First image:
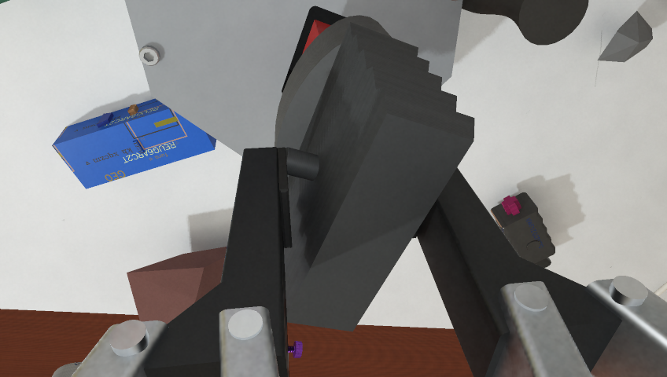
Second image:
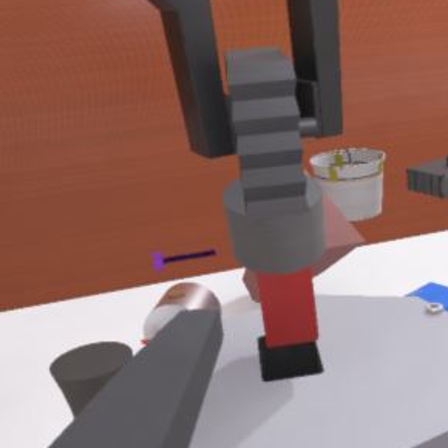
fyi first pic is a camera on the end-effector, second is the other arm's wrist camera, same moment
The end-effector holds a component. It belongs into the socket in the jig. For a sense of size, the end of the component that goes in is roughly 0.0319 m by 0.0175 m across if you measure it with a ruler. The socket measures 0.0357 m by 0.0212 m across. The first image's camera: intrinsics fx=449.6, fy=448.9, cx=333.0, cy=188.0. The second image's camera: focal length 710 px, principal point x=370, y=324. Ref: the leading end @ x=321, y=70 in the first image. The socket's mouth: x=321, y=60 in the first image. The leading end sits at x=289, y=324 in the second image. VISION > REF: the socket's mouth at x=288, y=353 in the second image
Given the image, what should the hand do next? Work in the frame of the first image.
It's lined up and straight, so guide it straight in.
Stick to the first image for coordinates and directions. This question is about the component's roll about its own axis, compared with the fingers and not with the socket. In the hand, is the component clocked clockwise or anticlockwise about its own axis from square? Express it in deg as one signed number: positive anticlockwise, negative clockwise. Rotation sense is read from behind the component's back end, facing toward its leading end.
-21
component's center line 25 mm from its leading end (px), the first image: x=329, y=100
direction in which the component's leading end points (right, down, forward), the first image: [-0.12, -0.59, 0.80]
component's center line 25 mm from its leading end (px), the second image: x=280, y=257
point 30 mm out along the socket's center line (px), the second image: x=278, y=276
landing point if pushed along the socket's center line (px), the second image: x=292, y=354
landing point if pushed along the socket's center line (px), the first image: x=318, y=58
